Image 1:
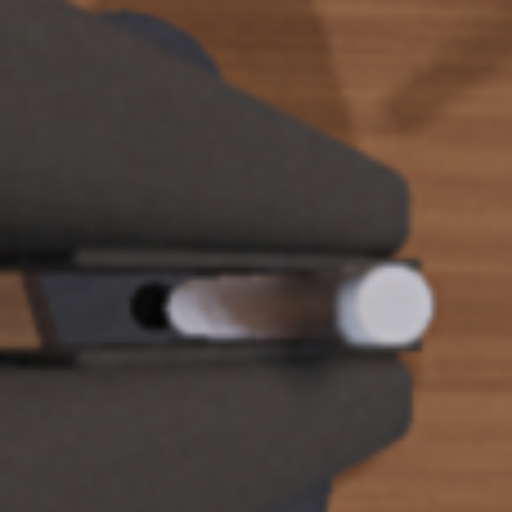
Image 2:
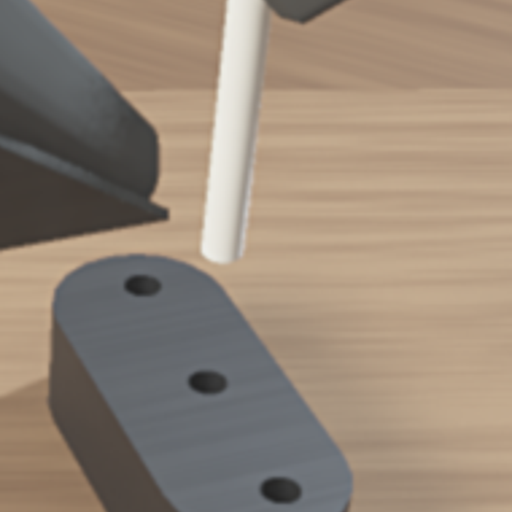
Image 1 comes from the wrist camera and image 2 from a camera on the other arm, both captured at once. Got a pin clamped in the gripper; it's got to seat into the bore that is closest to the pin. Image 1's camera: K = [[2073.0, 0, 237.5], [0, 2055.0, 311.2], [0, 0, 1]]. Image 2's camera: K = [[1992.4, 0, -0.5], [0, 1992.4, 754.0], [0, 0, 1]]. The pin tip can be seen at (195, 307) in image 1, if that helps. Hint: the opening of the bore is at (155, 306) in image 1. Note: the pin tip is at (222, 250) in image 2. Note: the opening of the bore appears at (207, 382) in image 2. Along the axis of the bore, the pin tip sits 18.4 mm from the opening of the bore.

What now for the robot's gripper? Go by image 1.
It's lined up and straight, so guide it straight in.
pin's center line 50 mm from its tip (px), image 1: (359, 305)
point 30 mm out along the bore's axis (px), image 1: (224, 308)
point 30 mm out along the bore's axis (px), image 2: (232, 160)
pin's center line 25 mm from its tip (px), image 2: (245, 45)
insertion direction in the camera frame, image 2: [-0.01, 0.67, 0.74]
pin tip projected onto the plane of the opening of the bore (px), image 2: (207, 382)
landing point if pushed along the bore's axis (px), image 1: (155, 306)
